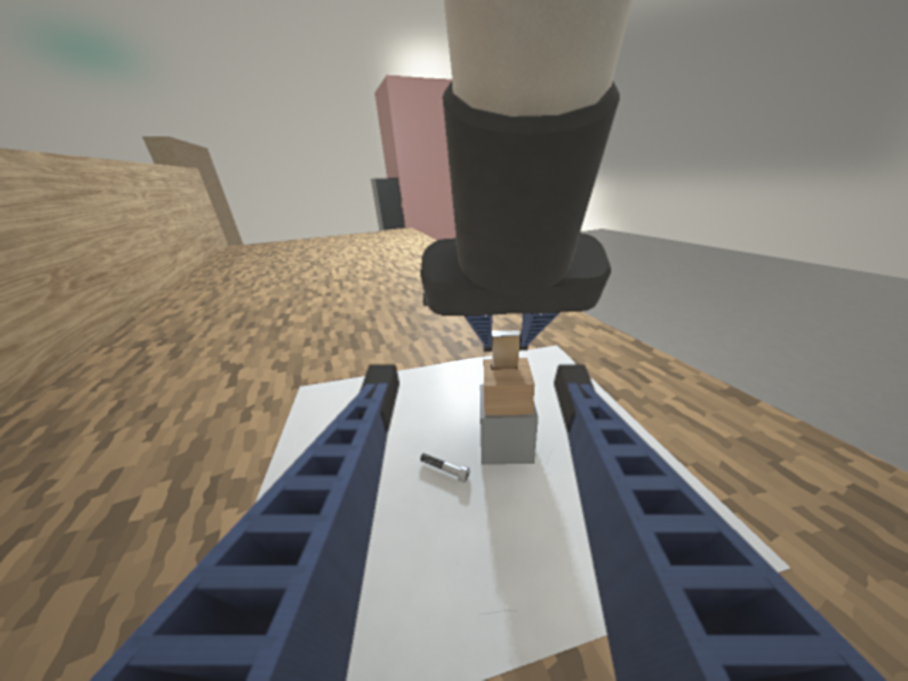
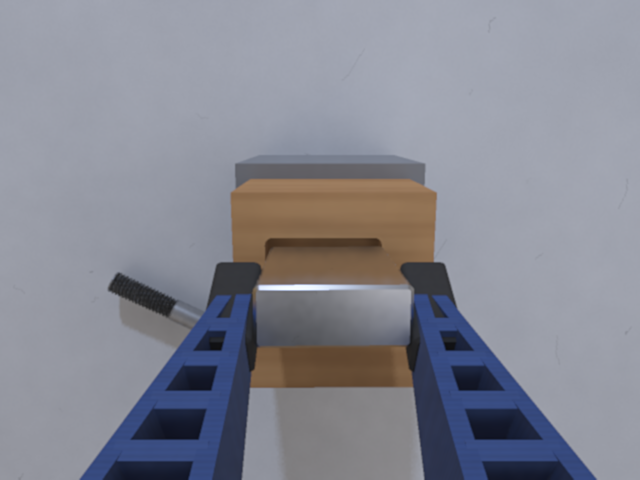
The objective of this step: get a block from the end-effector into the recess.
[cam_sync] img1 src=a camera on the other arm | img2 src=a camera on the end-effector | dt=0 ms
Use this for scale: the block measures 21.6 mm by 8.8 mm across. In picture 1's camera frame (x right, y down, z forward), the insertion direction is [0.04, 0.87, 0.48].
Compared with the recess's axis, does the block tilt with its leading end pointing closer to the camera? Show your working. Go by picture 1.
If it were straight, the block would be seen about 58° from end-on
It's seen about 60° from end-on
Its back end leans 60 - 58 = 2° farther from the camera, so its leading end points closer to the camera
Final answer: Yes
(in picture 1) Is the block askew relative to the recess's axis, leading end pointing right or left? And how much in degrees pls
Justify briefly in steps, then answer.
Leading end at (504, 364)
20 mm back along its center line: (505, 342)
If it were straight, that would be at (505, 343)
The difference has a component of 0.3 px right
At about 1.26 px/mm, that's 0.3 / 1.26 = 0.2 mm
Its back end leans asin(0.2 / 20) = 1° that way, so its leading end points left
Final answer: 1° left
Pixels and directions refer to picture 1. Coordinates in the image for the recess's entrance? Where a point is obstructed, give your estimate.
(504, 366)
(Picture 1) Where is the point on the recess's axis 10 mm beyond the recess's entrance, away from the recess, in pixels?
(504, 356)
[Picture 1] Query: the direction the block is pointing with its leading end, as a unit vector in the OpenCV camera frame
[0.03, 0.89, 0.46]
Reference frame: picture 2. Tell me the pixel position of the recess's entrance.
(323, 262)
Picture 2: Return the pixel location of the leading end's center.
(327, 269)
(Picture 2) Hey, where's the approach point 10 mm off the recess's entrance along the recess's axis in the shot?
(323, 277)
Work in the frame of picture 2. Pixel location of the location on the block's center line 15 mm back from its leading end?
(330, 290)
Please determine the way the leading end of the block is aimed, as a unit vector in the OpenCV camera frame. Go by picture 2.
[-0.02, -0.17, 0.98]
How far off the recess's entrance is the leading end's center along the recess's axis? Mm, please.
2.5 mm
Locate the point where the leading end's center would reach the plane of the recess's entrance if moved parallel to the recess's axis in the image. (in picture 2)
(326, 265)
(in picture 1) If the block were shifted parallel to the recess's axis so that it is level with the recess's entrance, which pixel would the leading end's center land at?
(504, 367)
